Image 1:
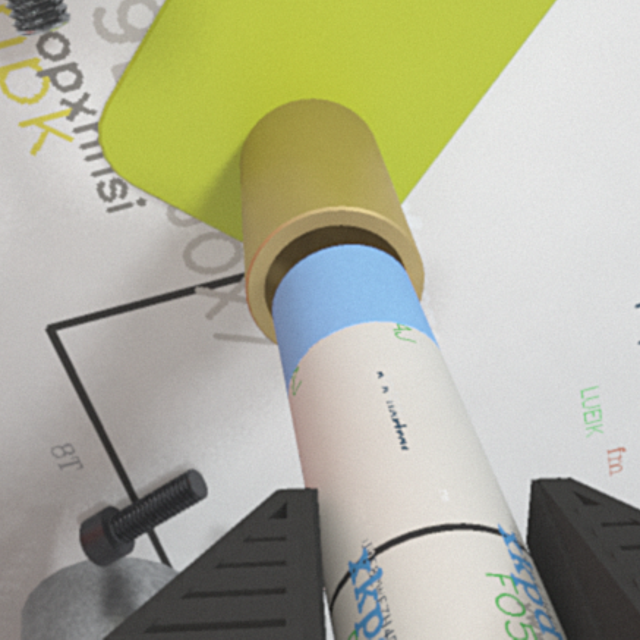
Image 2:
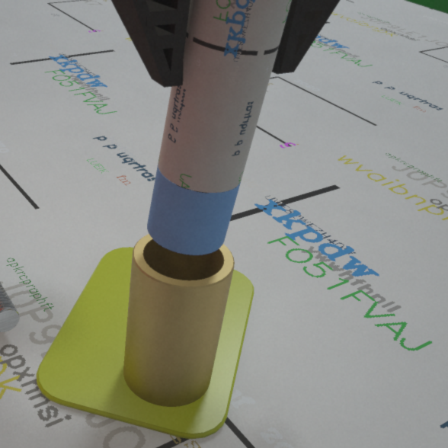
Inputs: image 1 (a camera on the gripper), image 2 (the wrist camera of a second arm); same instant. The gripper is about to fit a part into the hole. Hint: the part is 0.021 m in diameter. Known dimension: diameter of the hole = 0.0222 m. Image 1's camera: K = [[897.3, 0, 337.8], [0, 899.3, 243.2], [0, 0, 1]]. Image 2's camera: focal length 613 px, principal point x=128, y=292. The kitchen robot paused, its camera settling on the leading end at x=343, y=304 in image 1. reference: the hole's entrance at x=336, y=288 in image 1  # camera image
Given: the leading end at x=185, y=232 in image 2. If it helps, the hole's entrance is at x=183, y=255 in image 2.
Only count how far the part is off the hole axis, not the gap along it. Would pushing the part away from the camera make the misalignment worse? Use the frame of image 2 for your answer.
Yes

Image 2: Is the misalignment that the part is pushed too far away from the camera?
Yes

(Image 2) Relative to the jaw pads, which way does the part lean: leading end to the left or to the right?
left

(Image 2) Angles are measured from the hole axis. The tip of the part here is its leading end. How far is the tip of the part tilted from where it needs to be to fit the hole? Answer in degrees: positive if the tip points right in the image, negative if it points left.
-4°

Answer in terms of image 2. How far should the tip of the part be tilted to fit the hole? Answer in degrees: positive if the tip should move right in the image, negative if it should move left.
+4°
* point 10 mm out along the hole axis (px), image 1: x=343, y=325
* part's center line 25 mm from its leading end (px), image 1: x=378, y=420
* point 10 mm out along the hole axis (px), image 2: x=188, y=224
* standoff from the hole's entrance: 0.66 cm
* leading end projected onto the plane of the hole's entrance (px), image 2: x=182, y=252
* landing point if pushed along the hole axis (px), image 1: x=337, y=281
